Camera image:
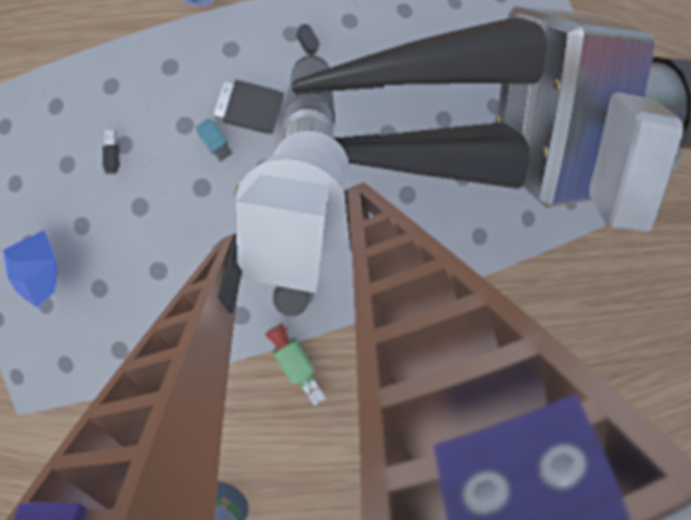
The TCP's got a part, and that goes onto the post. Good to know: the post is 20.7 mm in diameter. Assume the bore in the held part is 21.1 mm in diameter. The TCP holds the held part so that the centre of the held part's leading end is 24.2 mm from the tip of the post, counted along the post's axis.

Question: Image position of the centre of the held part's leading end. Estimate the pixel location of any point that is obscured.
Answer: [311, 165]
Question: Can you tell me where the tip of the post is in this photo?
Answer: [307, 136]
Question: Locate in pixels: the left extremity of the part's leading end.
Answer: [274, 160]
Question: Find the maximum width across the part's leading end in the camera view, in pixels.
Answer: 75
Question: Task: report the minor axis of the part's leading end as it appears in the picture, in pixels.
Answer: 65
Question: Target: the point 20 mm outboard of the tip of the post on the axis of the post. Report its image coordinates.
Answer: [306, 156]
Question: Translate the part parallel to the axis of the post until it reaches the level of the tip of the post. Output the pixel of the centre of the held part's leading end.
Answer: [312, 140]
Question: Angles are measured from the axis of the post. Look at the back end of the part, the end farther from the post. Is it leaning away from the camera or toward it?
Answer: Away
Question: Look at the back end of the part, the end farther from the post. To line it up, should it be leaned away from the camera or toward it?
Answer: Toward it
